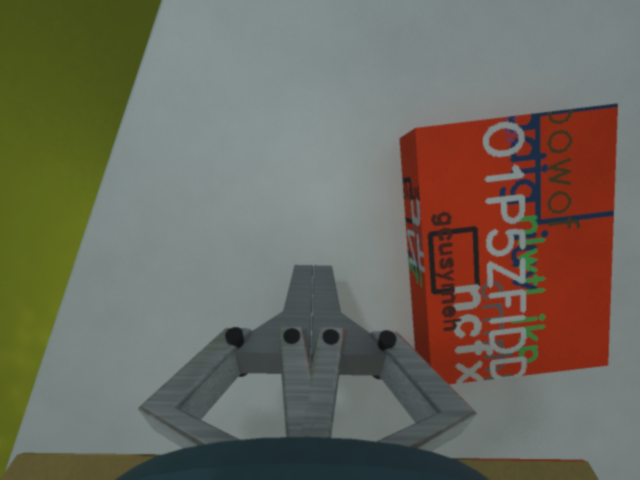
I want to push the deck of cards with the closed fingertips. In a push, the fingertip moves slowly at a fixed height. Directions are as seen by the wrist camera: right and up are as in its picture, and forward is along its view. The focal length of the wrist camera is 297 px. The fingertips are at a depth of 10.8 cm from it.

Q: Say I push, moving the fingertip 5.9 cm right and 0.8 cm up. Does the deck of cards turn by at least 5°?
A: No

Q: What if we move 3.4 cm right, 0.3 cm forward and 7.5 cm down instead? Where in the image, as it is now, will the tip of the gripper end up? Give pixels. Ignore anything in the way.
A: (404, 476)

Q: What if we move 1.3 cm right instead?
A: (348, 275)
